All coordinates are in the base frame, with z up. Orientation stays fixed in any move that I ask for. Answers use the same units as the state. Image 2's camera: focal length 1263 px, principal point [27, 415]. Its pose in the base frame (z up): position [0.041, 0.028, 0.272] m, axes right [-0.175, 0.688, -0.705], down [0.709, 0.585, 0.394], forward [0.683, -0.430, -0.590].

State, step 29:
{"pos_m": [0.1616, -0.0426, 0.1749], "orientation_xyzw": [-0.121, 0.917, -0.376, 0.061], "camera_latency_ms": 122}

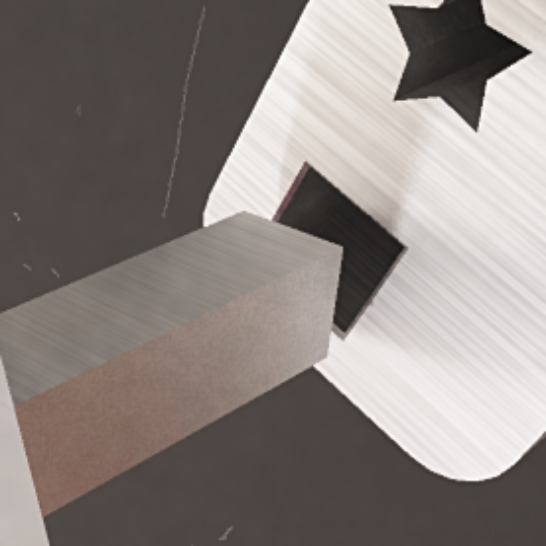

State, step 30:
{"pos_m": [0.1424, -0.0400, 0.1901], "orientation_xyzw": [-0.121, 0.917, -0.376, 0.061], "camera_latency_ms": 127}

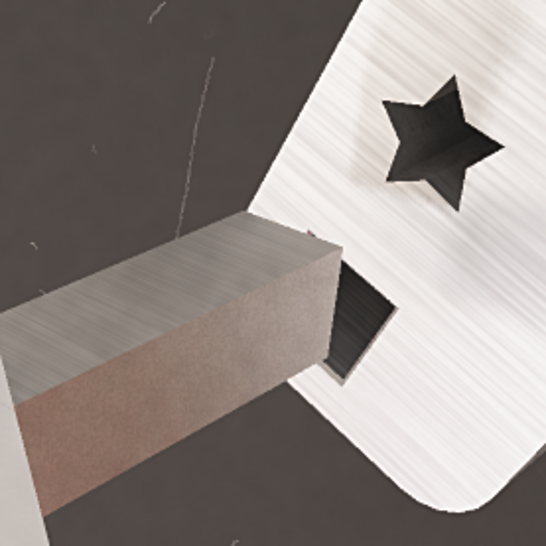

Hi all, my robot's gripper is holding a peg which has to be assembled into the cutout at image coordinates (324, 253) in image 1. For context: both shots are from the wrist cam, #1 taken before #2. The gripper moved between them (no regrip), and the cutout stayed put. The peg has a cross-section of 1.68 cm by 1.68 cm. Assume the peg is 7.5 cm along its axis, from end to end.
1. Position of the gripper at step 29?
[0.1616, -0.0426, 0.1749]

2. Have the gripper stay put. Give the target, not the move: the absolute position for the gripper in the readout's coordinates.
[0.1424, -0.0400, 0.1901]

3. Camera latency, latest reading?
127 ms
